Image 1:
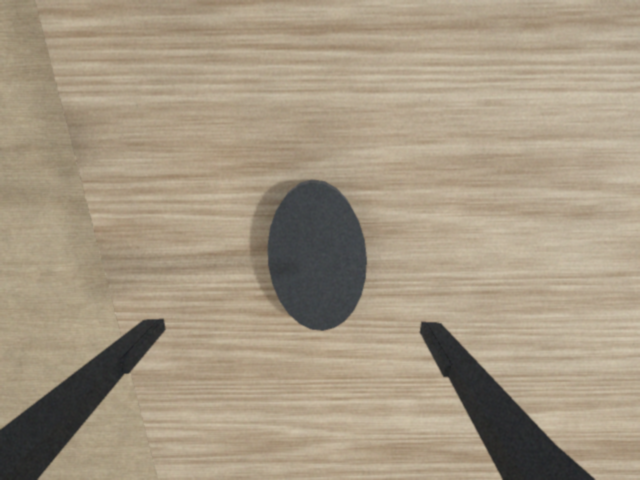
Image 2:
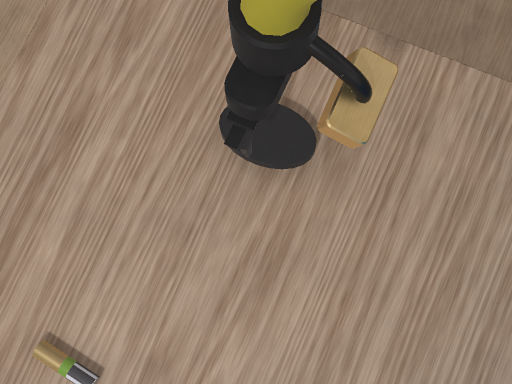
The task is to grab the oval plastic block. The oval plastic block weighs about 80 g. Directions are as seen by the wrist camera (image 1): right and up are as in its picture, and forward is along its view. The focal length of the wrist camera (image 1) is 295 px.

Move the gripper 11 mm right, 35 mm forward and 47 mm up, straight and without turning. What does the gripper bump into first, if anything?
Nothing

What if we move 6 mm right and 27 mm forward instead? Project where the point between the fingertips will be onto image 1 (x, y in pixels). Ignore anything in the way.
(310, 309)
